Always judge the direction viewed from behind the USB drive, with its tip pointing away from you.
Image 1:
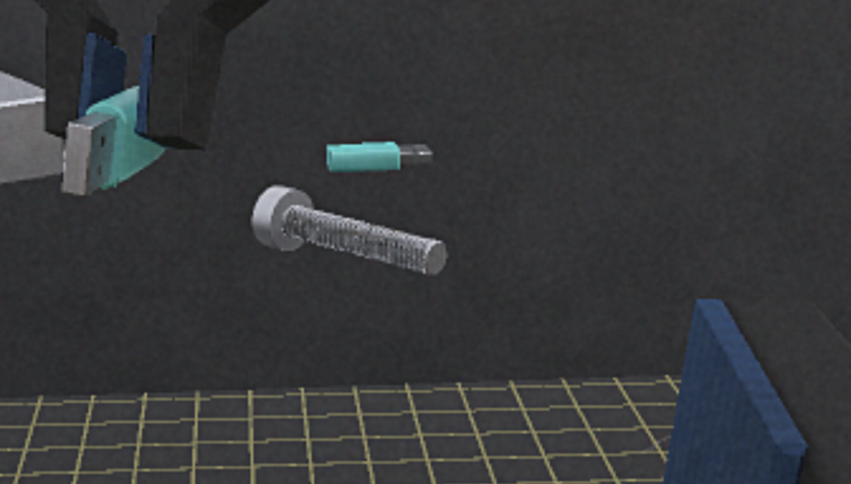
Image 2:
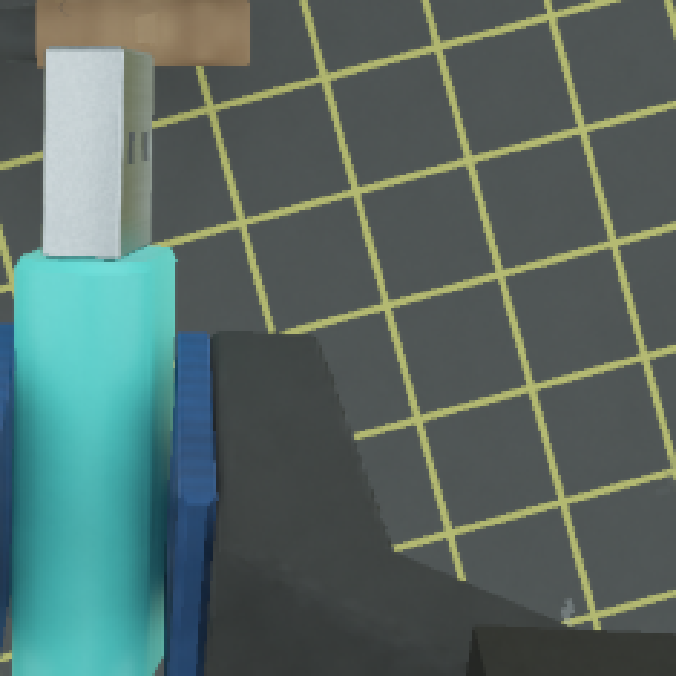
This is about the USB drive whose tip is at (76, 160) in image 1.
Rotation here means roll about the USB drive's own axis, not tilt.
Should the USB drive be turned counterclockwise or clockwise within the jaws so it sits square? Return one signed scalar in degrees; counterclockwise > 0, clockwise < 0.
-8.9
